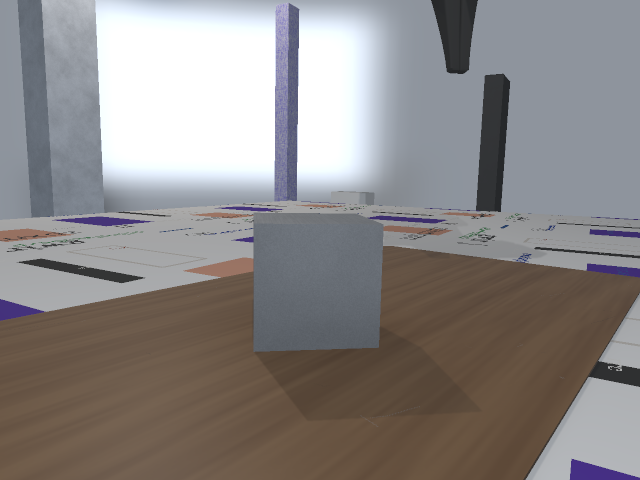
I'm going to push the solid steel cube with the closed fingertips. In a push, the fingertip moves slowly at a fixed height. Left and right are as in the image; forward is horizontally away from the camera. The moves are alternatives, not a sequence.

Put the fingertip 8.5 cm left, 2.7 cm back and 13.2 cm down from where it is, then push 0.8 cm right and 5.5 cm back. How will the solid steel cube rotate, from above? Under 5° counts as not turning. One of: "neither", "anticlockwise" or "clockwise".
clockwise

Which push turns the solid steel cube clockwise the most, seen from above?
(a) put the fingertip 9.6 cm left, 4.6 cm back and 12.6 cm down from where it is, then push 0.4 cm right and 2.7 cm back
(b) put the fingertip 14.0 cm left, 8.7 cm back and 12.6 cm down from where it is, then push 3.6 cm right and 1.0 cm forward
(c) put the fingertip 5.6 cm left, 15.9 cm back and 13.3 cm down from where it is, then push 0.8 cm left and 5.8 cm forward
(b)

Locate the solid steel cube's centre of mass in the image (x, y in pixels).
(311, 274)

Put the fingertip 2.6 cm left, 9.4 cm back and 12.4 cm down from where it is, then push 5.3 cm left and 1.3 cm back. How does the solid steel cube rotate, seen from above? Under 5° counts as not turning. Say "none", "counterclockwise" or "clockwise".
clockwise

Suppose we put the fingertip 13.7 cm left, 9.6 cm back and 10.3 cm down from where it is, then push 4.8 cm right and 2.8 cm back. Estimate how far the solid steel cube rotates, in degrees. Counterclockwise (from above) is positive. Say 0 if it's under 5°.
39

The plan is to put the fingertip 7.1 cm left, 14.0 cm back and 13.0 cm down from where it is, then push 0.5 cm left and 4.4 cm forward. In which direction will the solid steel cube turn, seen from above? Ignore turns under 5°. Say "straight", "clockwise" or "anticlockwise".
anticlockwise

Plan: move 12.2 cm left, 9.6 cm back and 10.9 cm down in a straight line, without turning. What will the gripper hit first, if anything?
The solid steel cube

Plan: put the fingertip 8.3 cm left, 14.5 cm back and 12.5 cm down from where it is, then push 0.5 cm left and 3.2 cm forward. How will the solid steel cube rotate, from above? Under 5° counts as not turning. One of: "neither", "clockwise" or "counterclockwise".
neither
